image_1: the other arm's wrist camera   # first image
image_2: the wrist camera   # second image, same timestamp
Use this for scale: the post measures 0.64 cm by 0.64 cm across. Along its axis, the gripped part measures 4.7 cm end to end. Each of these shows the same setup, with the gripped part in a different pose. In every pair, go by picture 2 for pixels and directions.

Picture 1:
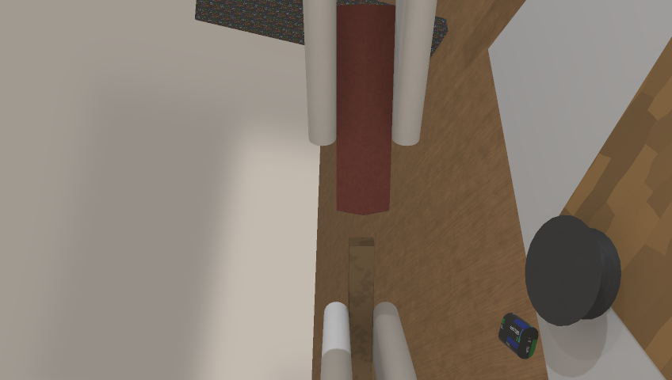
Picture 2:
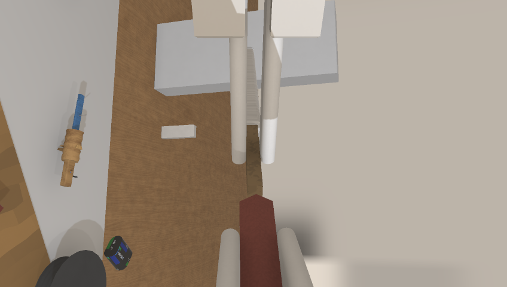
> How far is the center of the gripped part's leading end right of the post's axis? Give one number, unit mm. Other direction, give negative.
0

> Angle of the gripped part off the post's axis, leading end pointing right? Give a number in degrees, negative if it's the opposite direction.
0.0

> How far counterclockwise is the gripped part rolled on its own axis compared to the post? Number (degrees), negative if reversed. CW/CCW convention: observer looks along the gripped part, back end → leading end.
0.0

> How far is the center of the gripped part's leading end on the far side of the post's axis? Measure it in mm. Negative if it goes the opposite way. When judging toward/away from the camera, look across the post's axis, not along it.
0

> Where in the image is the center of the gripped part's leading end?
(255, 207)

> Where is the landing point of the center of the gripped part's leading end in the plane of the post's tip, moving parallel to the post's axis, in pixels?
(254, 191)

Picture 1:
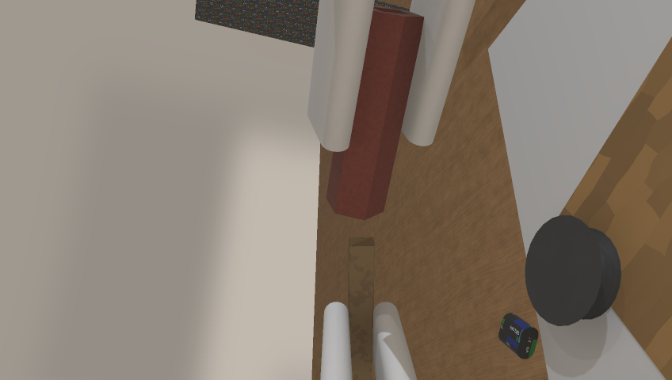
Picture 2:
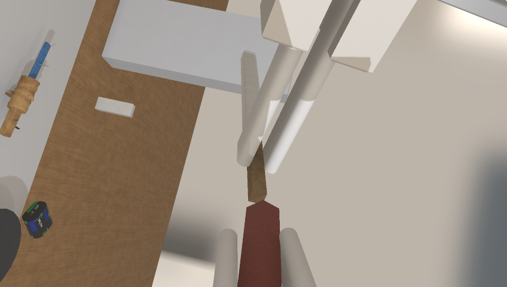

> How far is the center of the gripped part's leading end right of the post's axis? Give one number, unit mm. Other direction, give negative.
2

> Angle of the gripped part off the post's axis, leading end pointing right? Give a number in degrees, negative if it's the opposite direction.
3.9

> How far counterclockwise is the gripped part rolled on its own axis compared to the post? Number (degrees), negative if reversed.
18.4

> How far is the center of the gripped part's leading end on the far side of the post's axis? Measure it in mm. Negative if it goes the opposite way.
1

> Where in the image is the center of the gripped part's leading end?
(262, 215)

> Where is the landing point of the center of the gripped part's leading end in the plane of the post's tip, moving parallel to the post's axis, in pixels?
(261, 199)

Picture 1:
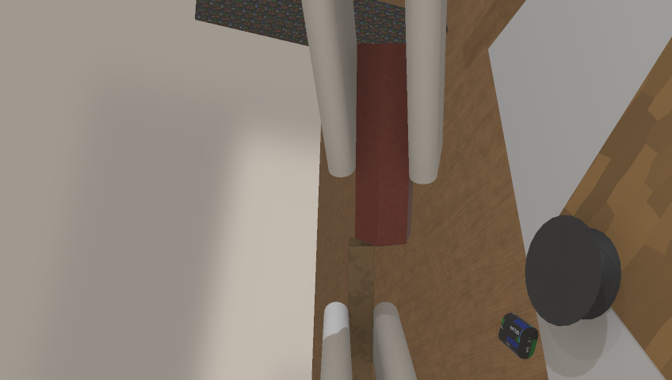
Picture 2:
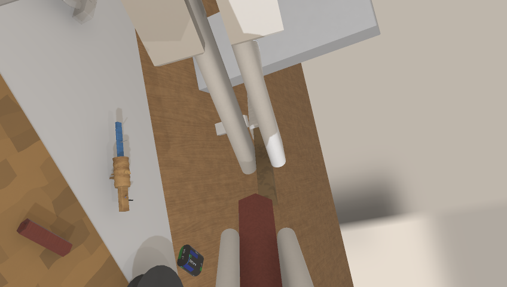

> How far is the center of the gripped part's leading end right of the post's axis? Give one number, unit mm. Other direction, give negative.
-5

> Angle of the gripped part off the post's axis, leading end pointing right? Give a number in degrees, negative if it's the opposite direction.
0.0

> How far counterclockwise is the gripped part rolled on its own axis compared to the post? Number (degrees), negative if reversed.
-16.2

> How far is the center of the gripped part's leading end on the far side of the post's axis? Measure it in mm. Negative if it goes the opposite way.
1

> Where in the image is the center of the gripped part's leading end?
(255, 206)

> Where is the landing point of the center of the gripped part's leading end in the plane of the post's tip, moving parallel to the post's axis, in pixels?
(254, 203)
